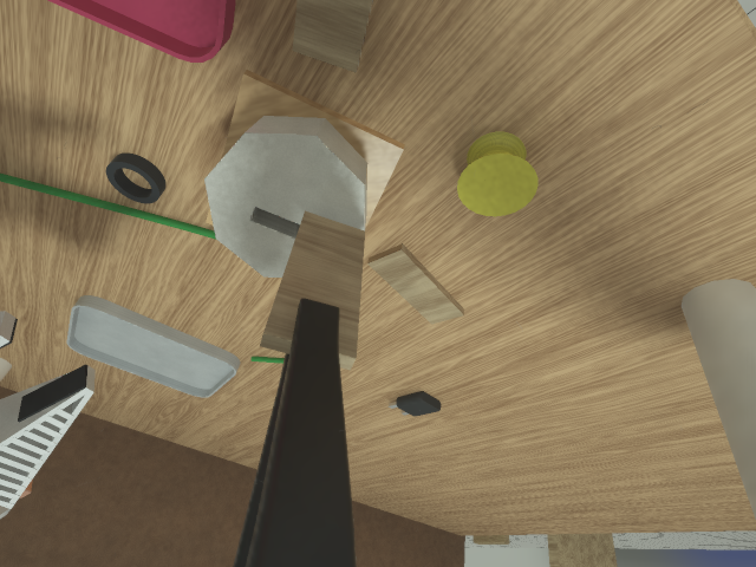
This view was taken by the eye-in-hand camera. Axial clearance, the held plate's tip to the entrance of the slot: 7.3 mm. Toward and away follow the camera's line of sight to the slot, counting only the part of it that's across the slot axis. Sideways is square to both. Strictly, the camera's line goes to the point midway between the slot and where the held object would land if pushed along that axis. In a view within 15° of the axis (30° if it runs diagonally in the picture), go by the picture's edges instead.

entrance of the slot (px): (283, 226)
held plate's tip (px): (333, 226)
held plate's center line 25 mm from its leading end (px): (328, 252)
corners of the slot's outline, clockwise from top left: (254, 207), (317, 232), (311, 245), (250, 220)
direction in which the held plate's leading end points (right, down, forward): [0.01, -0.58, 0.81]
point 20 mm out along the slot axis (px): (275, 244)
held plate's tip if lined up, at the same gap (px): (281, 232)
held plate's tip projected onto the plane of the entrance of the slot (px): (335, 220)
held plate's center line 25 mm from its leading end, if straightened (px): (328, 250)
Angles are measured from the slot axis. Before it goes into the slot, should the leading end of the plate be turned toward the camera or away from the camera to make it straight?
away
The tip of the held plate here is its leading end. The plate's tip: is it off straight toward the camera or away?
Toward, by 2°.
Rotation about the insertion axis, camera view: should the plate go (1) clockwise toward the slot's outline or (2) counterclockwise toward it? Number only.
1
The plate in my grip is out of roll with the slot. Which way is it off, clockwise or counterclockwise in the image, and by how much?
Counterclockwise, by 4°.
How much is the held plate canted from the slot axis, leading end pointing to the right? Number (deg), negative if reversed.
-1
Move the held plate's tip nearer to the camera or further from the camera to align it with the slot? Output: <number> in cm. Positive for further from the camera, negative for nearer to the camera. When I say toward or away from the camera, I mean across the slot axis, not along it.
1.38
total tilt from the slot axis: 3°
